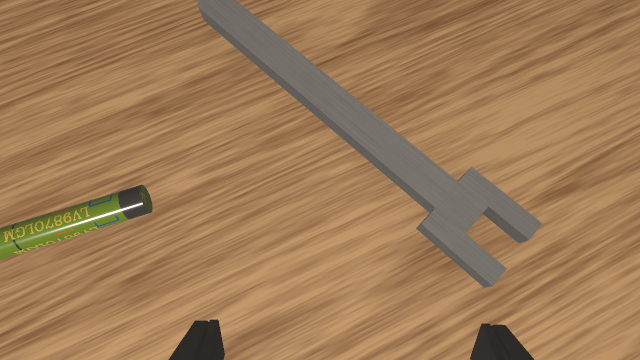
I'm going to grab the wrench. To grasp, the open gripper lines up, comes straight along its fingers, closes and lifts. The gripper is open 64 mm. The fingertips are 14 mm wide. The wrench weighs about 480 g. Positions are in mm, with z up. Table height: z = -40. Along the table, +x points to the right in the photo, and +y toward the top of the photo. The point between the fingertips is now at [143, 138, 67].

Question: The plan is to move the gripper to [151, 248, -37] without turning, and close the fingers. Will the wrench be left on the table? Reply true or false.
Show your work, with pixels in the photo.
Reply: Open fingertips: [290, 124] and [400, 126]
Their height above the table: 3 mm
Way in: a finger hits the wrench at [405, 151].
Answer: true

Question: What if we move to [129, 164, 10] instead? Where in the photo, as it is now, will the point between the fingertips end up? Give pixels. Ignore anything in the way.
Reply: [303, 262]

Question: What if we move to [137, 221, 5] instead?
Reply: [321, 138]
